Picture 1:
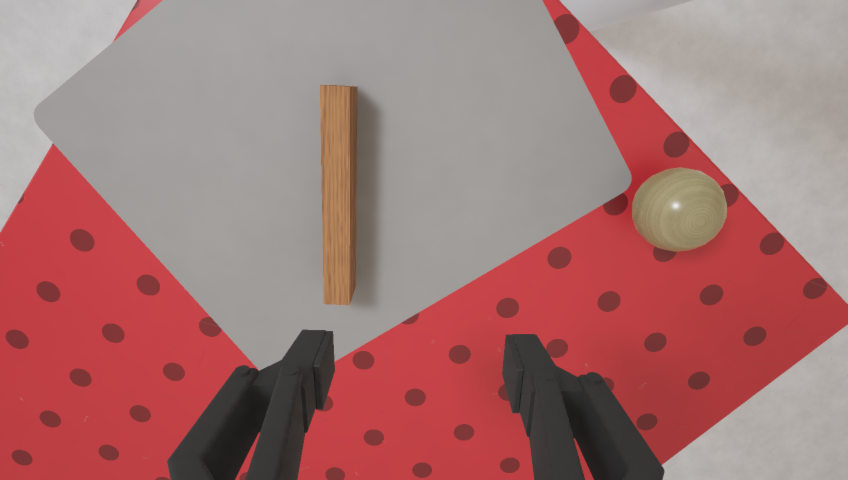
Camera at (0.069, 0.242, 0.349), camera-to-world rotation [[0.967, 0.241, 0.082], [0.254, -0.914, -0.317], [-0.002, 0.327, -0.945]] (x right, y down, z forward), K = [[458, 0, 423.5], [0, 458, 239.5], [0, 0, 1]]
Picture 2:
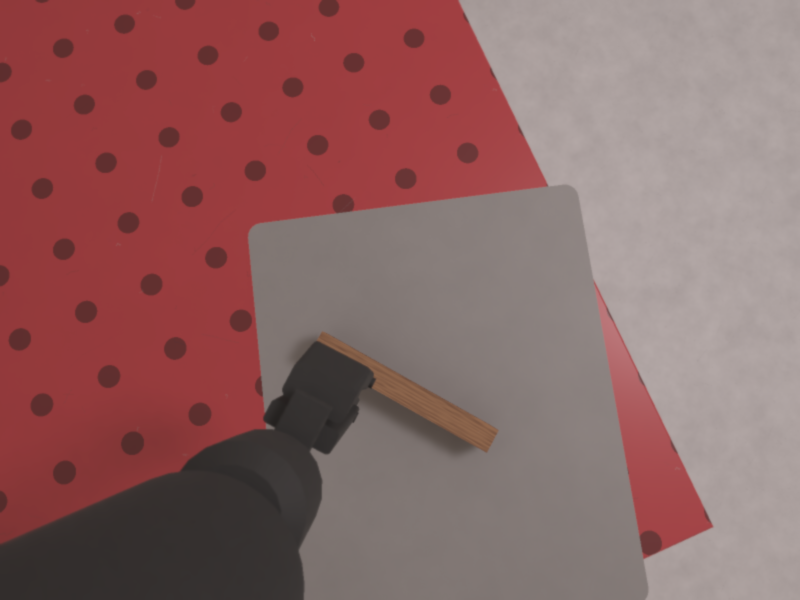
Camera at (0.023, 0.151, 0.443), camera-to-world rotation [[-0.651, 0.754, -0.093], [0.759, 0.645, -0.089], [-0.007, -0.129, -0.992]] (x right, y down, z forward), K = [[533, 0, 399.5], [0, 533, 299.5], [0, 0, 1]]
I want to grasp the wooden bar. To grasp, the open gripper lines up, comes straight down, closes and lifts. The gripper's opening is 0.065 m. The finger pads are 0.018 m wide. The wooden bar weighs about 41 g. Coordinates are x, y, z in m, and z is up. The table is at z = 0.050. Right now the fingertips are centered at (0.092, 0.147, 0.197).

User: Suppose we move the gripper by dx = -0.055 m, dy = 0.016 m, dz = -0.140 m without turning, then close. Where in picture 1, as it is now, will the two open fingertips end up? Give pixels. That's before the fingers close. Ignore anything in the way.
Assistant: (295, 192) and (395, 195)

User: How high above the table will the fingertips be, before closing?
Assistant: 0.008 m

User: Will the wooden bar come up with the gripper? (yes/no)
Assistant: yes
